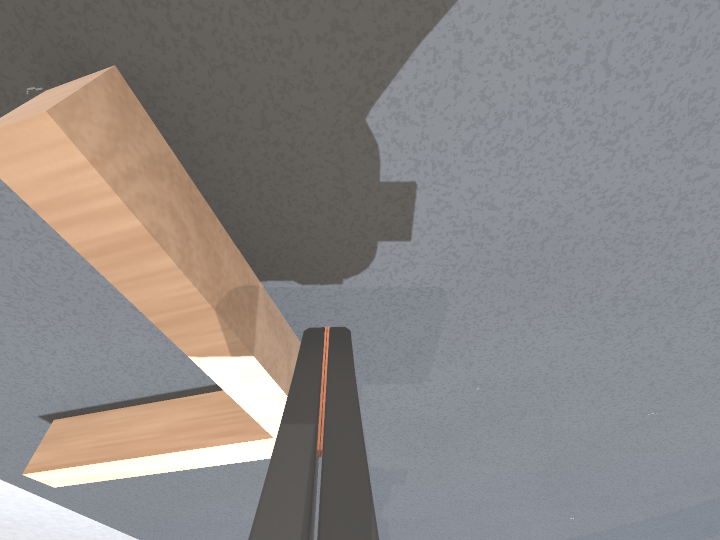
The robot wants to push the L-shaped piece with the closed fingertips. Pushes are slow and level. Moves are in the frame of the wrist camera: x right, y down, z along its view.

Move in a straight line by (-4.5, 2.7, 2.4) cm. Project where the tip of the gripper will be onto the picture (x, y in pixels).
(217, 389)

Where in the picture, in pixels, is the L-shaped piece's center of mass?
(194, 386)

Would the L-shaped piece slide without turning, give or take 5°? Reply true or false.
true

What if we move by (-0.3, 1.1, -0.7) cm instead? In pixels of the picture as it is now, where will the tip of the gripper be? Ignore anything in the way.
(316, 370)

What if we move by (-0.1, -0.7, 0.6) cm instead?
(327, 308)
